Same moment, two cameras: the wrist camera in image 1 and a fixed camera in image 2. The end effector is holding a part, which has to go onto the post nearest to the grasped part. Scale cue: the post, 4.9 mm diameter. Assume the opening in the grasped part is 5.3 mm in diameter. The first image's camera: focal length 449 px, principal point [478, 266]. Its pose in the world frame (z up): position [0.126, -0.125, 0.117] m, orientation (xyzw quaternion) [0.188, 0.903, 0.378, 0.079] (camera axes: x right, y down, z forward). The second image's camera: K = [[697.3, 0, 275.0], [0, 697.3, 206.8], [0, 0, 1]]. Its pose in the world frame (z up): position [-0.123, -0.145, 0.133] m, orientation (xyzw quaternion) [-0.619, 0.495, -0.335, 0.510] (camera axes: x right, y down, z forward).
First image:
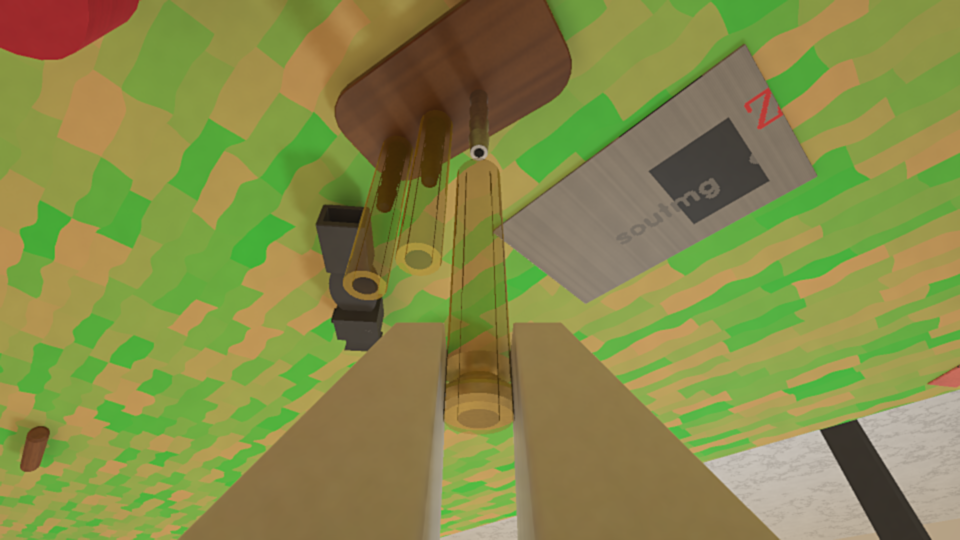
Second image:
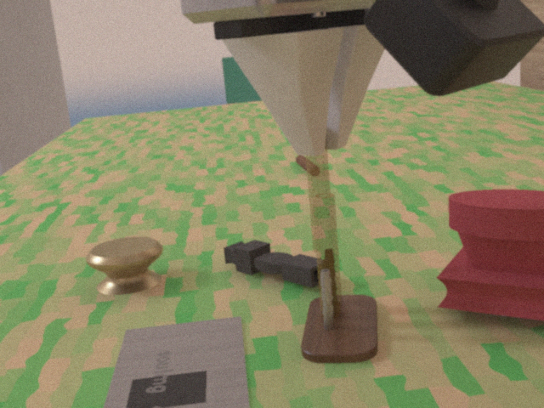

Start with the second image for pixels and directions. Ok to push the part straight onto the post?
Yes. It's lined up and straight, so guide it straight on.
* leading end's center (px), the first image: [478, 176]
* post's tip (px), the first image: [479, 152]
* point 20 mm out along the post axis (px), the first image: [479, 210]
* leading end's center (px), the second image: [323, 250]
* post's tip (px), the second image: [325, 270]
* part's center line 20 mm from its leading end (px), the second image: [320, 204]
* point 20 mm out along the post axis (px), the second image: [321, 225]
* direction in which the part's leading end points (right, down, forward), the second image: [0.09, 0.96, 0.26]
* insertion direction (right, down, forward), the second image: [0.09, 0.96, 0.26]
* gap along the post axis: 9 mm
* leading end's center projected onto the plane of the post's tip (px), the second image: [325, 270]
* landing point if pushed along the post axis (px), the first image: [478, 152]
